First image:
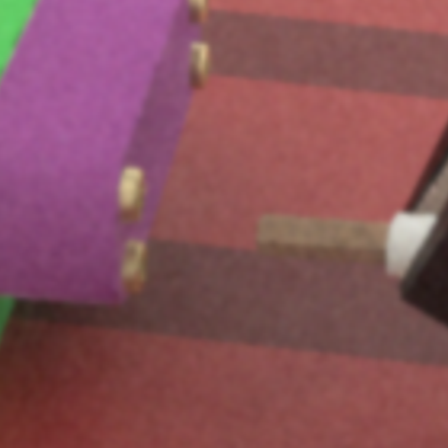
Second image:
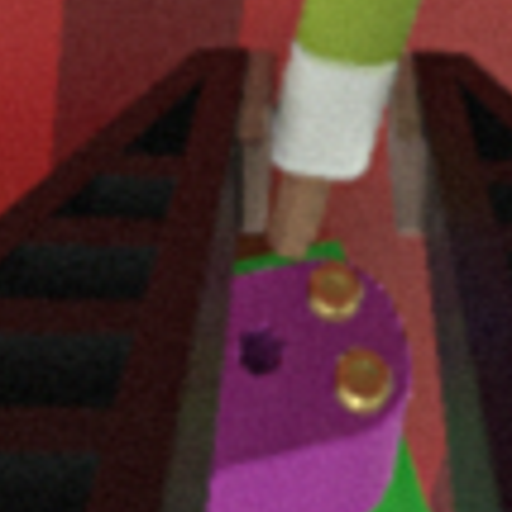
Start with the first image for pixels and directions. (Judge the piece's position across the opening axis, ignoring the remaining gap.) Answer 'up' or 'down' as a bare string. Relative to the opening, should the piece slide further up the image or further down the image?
up

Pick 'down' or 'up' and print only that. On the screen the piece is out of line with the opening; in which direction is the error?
down

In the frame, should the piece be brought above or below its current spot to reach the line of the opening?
Above

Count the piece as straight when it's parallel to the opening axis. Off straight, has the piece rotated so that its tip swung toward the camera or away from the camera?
Away from the camera

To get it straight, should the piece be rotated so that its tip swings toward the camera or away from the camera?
Toward the camera

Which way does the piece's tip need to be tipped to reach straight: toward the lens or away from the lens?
Toward the lens, by 6°.

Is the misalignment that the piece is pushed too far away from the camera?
No
